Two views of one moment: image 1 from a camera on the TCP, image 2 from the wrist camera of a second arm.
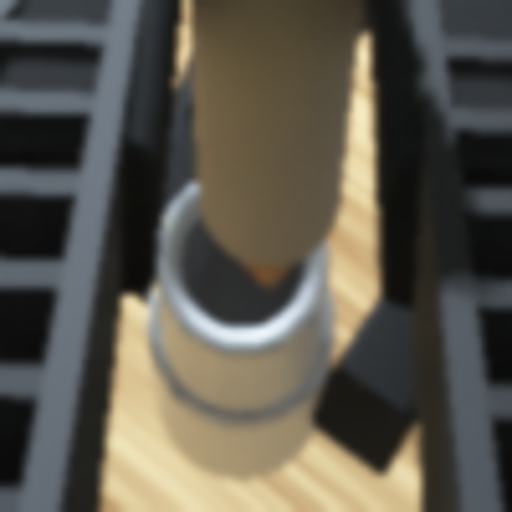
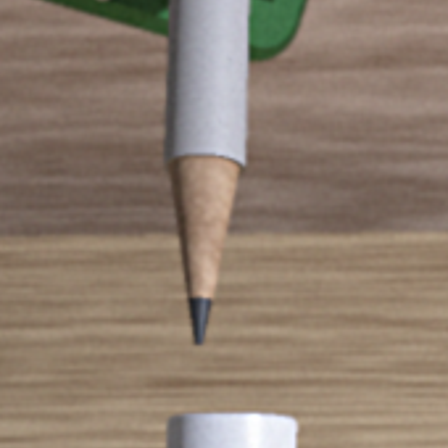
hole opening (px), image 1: (242, 258)
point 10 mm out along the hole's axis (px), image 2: (232, 348)
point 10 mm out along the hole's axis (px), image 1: (243, 227)
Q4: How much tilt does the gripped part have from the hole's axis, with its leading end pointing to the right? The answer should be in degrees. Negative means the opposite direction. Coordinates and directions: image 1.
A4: 0
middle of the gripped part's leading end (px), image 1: (267, 283)
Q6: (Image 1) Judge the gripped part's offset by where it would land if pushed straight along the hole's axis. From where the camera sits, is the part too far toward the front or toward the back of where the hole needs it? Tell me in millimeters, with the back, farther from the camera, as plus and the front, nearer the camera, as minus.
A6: -5.4 mm
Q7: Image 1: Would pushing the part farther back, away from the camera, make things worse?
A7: No
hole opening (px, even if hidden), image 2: (231, 419)
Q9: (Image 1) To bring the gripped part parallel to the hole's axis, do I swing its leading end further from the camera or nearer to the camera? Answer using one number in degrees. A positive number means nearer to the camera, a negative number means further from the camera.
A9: 0
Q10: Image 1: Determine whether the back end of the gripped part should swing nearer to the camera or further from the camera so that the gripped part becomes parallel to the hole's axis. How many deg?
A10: 0°
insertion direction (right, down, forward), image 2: [-0.02, 0.98, -0.21]
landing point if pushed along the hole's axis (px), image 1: (266, 316)
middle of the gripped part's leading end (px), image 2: (198, 345)
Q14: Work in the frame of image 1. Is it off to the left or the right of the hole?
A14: right
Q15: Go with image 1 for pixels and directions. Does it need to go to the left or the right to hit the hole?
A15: left
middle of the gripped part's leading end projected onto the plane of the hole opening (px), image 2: (196, 420)
